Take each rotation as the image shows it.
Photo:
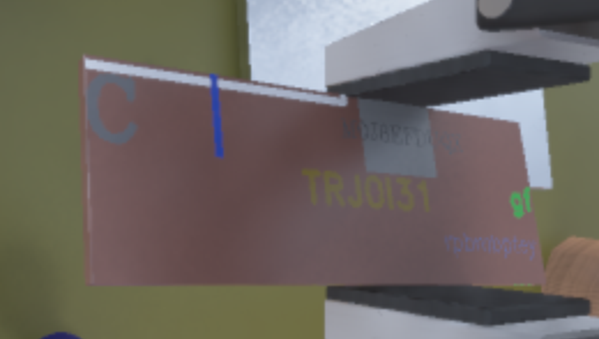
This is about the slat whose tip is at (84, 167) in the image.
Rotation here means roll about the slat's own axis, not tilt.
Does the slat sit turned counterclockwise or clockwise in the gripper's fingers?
Counterclockwise
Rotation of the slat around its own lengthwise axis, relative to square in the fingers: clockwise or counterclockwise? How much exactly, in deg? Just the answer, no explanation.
11 degrees counterclockwise
